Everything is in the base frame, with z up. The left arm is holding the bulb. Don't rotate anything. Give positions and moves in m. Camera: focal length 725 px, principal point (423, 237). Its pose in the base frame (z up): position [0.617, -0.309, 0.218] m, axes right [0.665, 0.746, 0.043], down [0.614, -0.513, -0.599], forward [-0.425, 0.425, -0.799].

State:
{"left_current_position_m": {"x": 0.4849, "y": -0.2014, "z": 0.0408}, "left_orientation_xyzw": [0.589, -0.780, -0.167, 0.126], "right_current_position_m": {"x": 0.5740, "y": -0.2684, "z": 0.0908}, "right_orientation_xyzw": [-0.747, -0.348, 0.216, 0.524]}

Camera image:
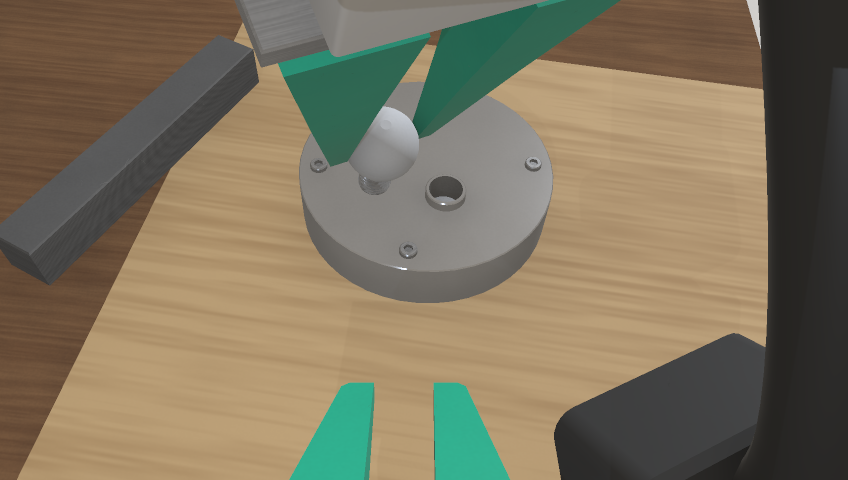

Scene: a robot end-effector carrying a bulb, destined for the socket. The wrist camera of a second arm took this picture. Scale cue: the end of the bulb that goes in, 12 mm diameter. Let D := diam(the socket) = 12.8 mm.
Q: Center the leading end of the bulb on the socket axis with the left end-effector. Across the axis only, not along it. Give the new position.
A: {"x": 0.4998, "y": -0.1789, "z": 0.0408}
